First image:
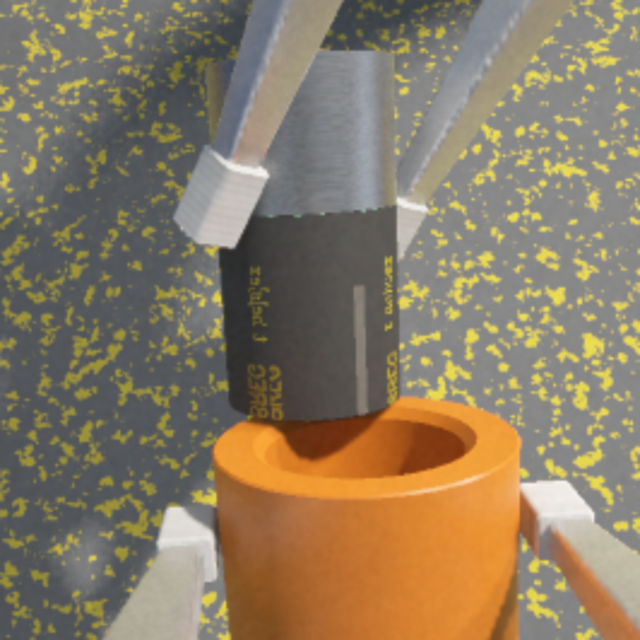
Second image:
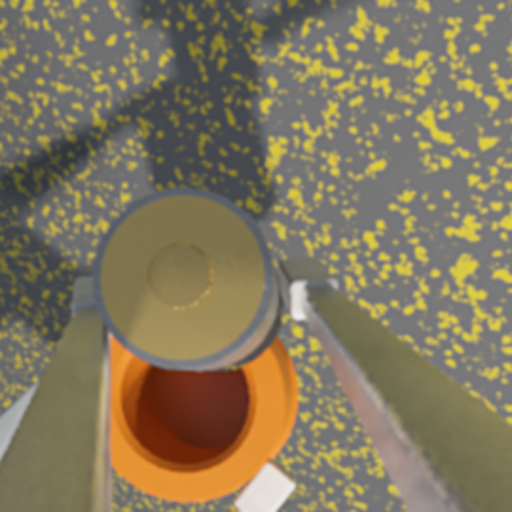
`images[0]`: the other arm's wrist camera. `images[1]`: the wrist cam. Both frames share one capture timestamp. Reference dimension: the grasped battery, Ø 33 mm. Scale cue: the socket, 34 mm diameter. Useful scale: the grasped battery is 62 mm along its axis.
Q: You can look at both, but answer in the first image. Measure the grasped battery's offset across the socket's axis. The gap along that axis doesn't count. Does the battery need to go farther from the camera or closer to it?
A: Closer to the camera, by 23.5 mm.
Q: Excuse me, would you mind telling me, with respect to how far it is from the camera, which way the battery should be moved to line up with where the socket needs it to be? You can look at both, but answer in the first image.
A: Nearer the camera
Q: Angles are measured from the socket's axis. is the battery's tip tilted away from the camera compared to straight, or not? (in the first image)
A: no
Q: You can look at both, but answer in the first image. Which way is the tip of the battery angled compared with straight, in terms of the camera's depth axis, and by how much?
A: Toward the camera, 2°
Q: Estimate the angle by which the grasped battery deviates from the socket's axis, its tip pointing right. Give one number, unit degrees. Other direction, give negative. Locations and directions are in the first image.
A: -1
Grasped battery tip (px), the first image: (314,398)
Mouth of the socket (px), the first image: (363,438)
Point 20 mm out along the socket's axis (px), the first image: (358,321)
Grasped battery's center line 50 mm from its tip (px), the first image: (302,126)
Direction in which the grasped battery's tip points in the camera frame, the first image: [0.06, 0.96, 0.28]
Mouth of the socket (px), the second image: (182,396)
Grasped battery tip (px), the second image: (218,305)
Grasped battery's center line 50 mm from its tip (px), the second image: (189,283)
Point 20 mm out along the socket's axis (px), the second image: (166,400)
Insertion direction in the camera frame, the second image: [0.26, 0.17, 0.95]
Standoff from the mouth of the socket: 0.6 mm
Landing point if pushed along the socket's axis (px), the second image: (218,305)
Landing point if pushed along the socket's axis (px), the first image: (314,402)
